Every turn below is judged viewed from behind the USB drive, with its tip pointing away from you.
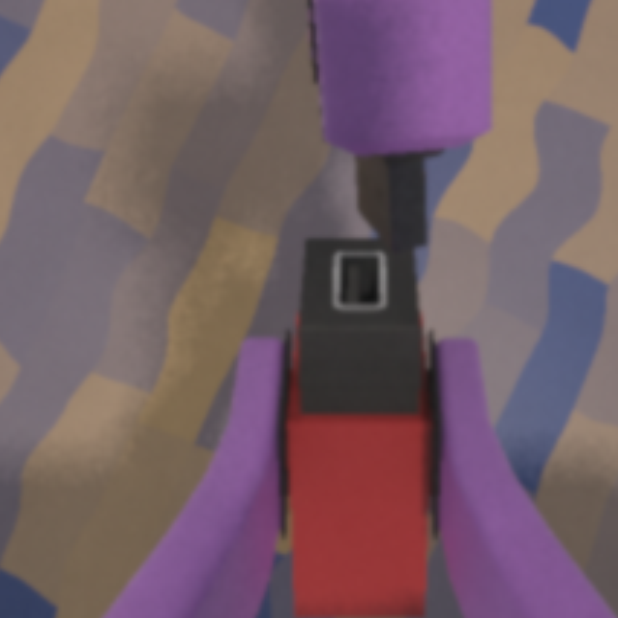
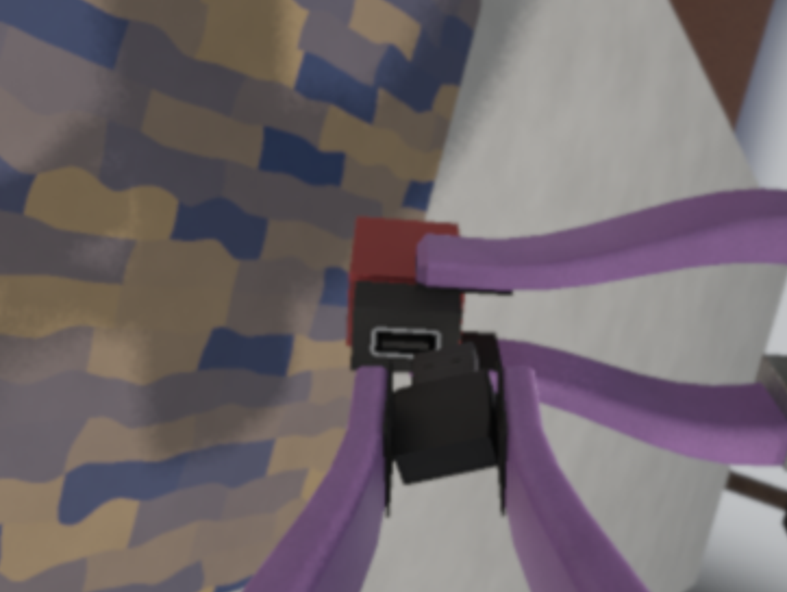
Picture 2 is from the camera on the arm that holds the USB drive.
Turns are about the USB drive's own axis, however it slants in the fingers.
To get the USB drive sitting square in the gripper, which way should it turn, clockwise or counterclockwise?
clockwise
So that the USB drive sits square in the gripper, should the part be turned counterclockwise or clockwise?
clockwise
